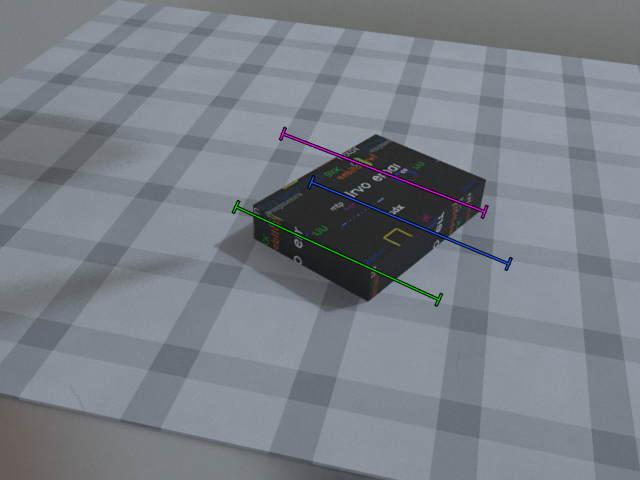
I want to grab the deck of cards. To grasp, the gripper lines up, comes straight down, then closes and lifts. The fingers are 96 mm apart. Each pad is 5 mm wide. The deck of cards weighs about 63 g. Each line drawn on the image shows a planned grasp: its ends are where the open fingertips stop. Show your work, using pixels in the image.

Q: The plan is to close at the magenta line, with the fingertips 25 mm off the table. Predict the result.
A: Open fingertips: (282, 133) and (484, 211)
Way in: clear.
Between the pads: nothing. They close 9 mm short of it.
Answer: The fingers miss it, and close on air.
